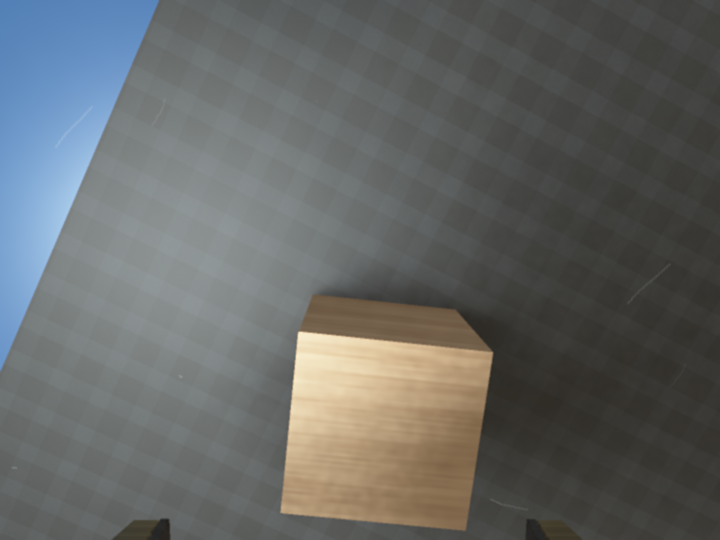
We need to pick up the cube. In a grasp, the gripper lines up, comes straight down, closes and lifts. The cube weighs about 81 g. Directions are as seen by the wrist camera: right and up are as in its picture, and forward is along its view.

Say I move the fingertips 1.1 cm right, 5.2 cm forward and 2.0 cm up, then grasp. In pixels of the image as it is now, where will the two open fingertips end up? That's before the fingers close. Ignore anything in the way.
[257, 403] and [509, 404]

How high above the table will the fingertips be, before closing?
1.2 cm

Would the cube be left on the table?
No.
